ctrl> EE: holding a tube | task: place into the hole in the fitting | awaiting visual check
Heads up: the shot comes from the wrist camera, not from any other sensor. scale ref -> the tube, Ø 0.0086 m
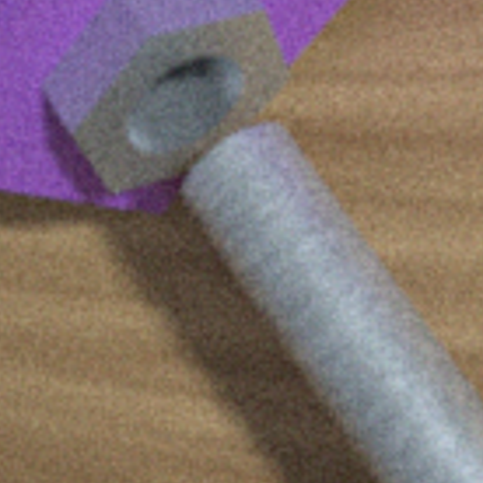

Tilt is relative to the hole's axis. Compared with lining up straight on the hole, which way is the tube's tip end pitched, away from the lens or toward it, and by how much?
Toward the lens, 8°
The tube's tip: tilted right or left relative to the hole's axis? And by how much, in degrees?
0°
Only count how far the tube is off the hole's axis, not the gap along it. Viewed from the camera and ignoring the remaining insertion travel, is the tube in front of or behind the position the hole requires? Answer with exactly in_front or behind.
behind
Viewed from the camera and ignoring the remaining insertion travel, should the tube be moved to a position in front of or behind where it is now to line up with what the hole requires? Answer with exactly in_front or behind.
in_front
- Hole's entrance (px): (185,104)
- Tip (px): (234,164)
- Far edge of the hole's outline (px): (205,133)
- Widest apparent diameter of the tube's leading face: 124 px
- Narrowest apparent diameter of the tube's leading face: 48 px
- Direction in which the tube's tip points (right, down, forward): [-0.54, -0.79, 0.29]
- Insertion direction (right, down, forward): [-0.50, -0.75, 0.42]
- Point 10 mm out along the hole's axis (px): (258,209)
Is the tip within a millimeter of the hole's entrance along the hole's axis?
No
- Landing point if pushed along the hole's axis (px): (200,115)
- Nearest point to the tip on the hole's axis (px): (220,154)
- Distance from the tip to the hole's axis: 2 mm
